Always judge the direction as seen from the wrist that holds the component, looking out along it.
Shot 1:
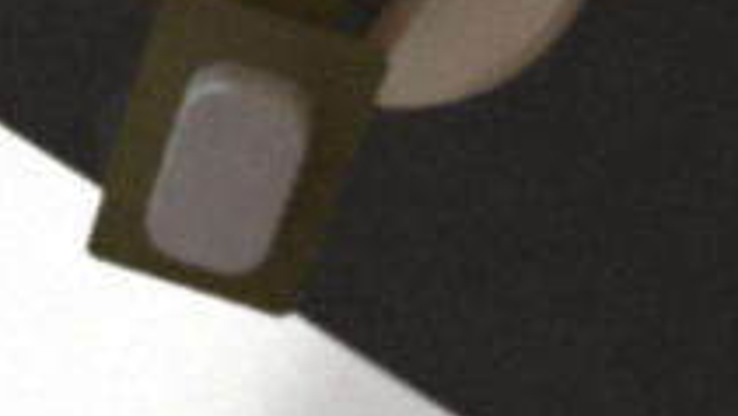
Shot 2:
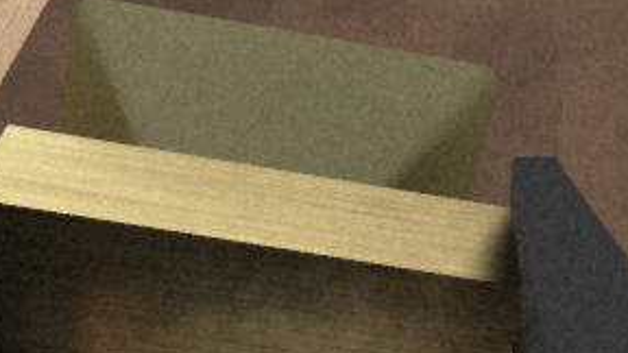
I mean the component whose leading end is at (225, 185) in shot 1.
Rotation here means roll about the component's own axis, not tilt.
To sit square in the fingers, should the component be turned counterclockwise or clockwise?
counterclockwise
